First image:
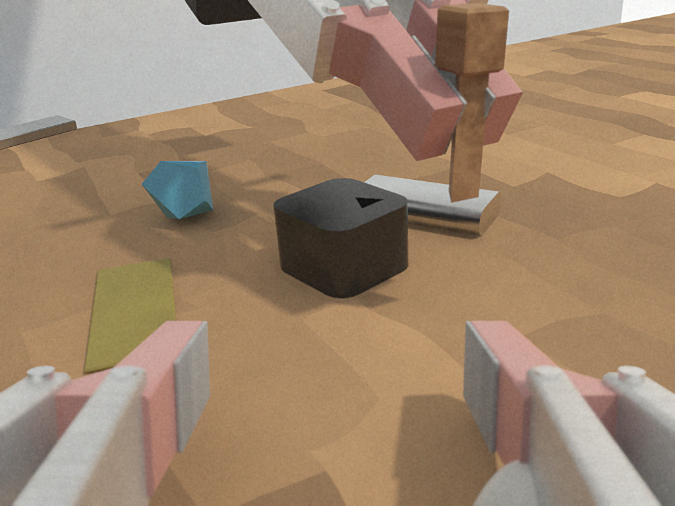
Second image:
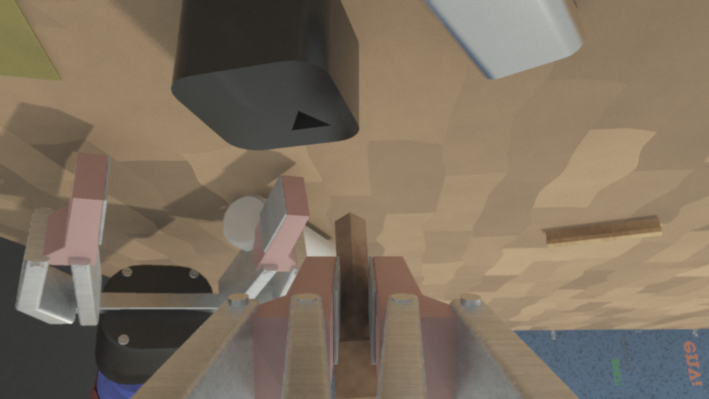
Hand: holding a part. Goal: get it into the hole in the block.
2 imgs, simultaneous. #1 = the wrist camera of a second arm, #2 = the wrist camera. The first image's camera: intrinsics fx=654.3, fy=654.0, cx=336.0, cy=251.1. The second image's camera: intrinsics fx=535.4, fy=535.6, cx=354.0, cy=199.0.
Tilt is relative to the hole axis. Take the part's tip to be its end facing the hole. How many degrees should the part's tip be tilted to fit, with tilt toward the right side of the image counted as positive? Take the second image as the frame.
3°

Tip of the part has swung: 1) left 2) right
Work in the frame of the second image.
1

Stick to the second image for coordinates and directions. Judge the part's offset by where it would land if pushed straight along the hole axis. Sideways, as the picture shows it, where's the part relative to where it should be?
Too far right

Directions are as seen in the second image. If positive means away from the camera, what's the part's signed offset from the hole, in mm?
+39.1 mm

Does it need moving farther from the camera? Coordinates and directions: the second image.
No.
